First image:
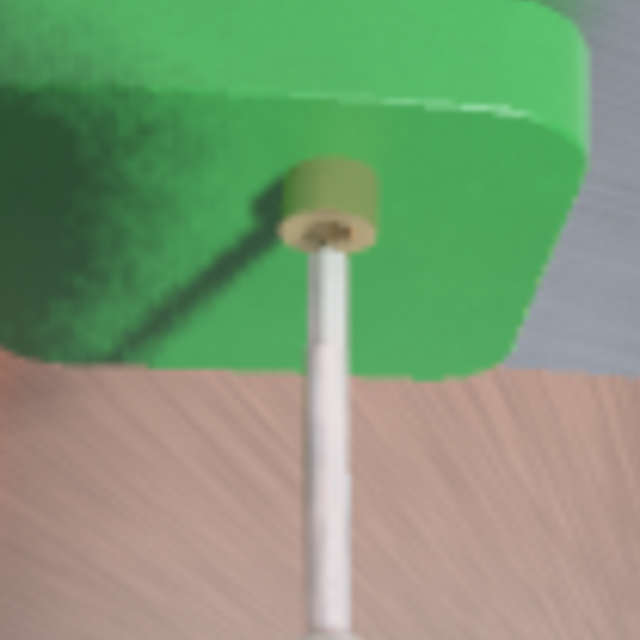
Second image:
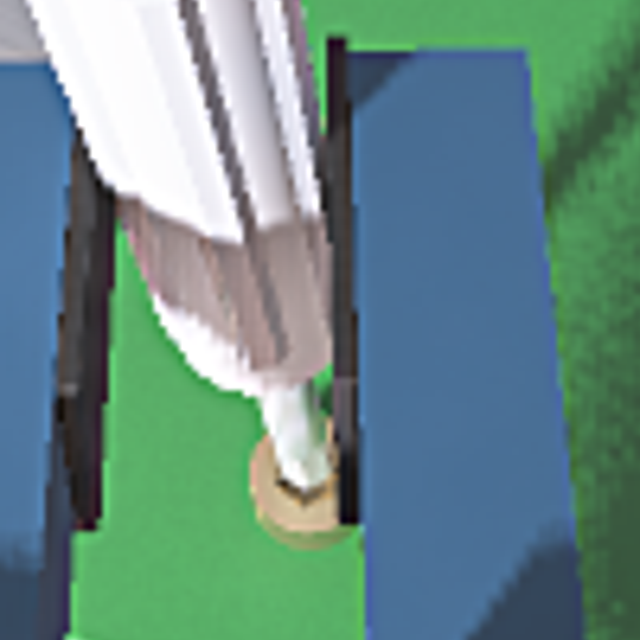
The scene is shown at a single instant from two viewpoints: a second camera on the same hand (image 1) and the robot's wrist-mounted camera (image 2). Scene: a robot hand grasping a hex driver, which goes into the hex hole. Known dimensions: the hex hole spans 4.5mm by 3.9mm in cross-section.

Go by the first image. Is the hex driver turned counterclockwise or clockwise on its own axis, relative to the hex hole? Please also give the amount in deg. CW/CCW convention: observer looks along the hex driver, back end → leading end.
Unclear from this view: somewhere between 4 degrees counterclockwise and 34 degrees counterclockwise. I'd look again from closer, or from another side.
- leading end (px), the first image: [327, 256]
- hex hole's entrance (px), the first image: [328, 233]
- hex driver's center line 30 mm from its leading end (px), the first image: [327, 562]
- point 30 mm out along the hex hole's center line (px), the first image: [312, 536]
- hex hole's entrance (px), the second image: [308, 473]
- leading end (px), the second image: [307, 464]
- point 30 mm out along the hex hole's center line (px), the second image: [298, 357]
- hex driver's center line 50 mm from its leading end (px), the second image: [247, 255]
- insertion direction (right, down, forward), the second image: [-0.01, 0.38, 0.93]
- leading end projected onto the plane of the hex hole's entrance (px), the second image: [308, 473]
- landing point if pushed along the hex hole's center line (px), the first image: [328, 233]
